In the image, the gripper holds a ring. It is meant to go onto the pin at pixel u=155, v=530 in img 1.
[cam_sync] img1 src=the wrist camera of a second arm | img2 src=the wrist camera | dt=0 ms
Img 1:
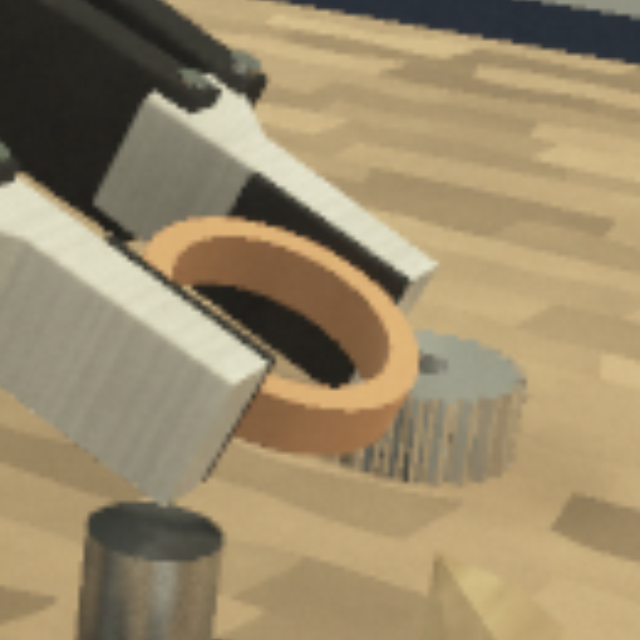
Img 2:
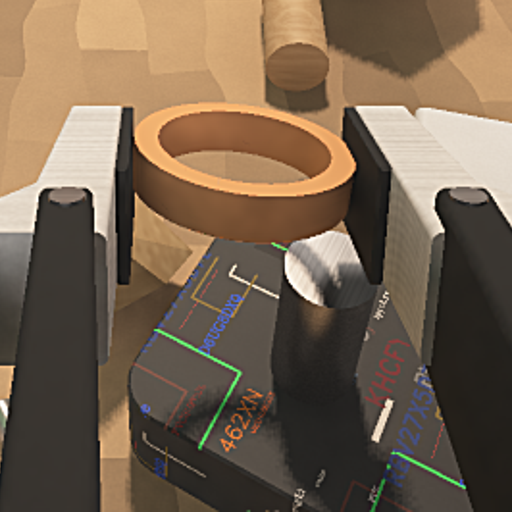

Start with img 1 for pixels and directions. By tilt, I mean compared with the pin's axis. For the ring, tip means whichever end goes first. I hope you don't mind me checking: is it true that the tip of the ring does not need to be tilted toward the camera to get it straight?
No
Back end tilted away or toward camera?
toward
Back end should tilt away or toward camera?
away
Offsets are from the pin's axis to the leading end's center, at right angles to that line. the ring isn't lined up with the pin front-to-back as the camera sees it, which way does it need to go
forward, toward the camera
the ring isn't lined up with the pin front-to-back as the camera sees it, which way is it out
back, away from the camera
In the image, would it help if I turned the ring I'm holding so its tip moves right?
Yes
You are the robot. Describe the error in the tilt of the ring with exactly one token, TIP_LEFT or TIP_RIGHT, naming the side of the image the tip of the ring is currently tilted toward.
TIP_LEFT
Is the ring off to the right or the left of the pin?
It's off to the right.
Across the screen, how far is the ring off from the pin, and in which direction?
9.8 mm to the right
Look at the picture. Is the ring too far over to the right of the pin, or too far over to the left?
right
